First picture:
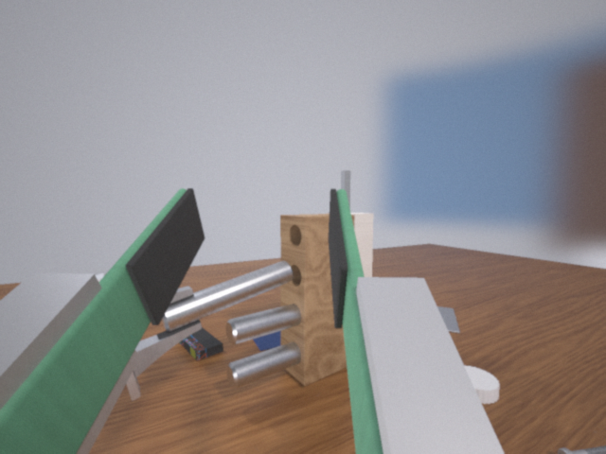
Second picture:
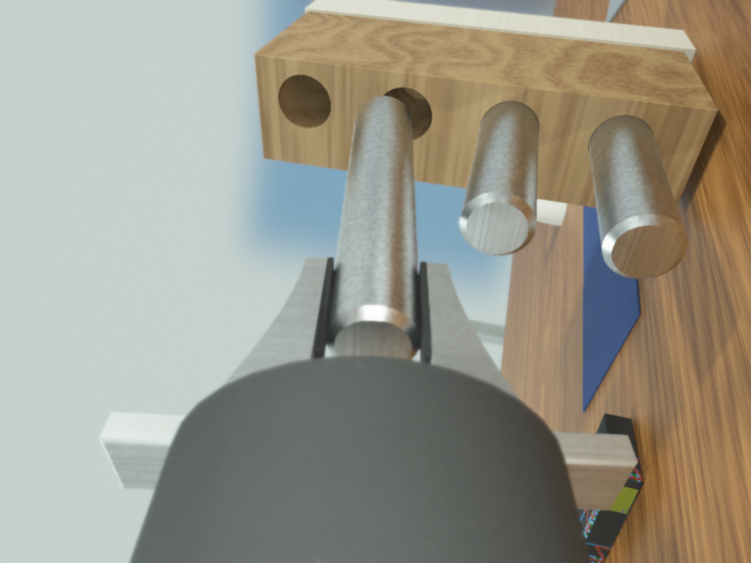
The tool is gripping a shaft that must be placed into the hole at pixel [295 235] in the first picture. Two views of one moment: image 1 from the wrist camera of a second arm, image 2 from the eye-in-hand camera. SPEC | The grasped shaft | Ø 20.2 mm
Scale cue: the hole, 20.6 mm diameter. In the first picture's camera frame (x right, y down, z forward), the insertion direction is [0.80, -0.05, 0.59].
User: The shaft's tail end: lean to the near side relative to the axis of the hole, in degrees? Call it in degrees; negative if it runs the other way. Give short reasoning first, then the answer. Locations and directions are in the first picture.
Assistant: Tip at (288, 270)
50 mm back along its center line: (238, 290)
If it were straight, that would be at (237, 278)
The difference has a component of 1.5 px to the far side
At about 0.49 px/mm, that's 1.5 / 0.49 = 3.1 mm
Its tail end leans asin(3.1 / 50) = 4° that way, so its tip points to the near side
Answer: -4
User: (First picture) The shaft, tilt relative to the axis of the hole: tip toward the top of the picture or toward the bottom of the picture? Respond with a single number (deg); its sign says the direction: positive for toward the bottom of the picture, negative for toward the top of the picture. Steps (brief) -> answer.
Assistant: Tip at (288, 270)
50 mm back along its center line: (238, 290)
If it were straight, that would be at (237, 278)
The difference has a component of 11.6 px toward the bottom of the picture
At about 1.23 px/mm, that's 11.6 / 1.23 = 9.4 mm
Its tail end leans asin(9.4 / 50) = 11° that way, so its tip points toward the top of the picture
Answer: -11
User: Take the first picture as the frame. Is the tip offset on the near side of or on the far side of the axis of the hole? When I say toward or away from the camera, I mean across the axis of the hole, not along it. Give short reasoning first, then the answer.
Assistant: The first picture: tip at (288, 270), hole at (295, 235)
The second picture: tip at (383, 121), hole at (304, 102)
Let g be the gap along the axis, d the offset away from the first picture's camera, and s the offset downward in the first picture
s ≈ 31.1 mm
In the first picture it looks 8.7 mm out along the axis: 0.82 g + 0.57 d - 0.04 s = 8.7
In the second picture it looks 24.4 mm across the axis (right is positive): 0.78 d + 0.63 s = 24.4
Solving: g = 7.8 mm, d = 6.2 mm
Answer: far side
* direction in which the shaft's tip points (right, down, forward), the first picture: [0.80, -0.24, 0.55]
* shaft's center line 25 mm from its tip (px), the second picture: (381, 155)
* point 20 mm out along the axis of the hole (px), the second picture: (285, 123)
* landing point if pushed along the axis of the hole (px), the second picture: (387, 112)
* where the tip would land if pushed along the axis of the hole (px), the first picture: (295, 269)
